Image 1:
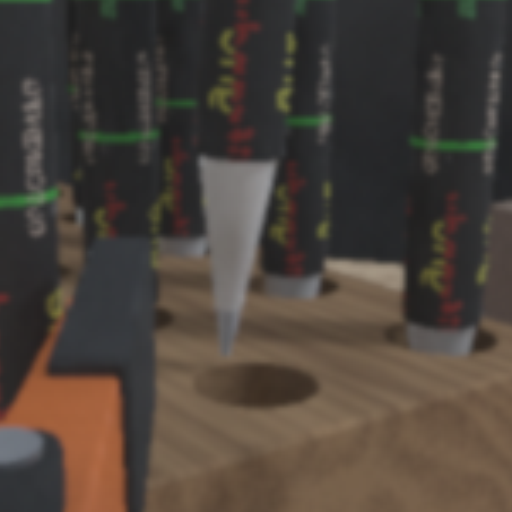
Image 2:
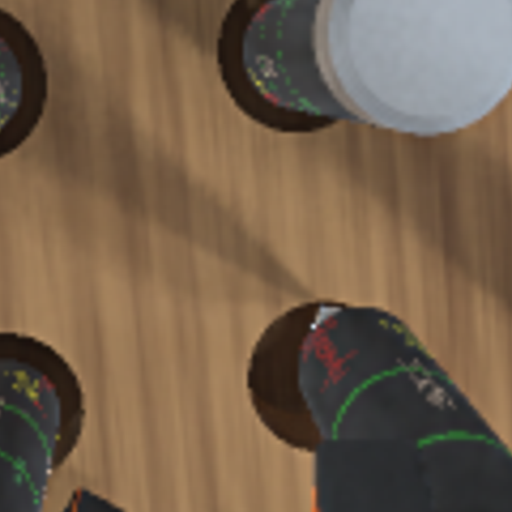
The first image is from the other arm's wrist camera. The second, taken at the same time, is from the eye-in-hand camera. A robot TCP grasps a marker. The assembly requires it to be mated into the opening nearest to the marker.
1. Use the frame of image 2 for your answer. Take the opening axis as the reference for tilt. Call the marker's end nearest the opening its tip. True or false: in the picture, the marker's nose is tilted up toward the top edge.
True

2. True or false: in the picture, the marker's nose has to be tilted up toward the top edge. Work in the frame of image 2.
False

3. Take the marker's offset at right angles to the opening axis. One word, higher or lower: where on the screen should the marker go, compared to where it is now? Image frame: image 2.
lower

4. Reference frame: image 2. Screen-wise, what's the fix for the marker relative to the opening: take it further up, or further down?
Take it further down on the screen.

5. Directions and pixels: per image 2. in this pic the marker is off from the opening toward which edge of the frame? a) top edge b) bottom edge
a
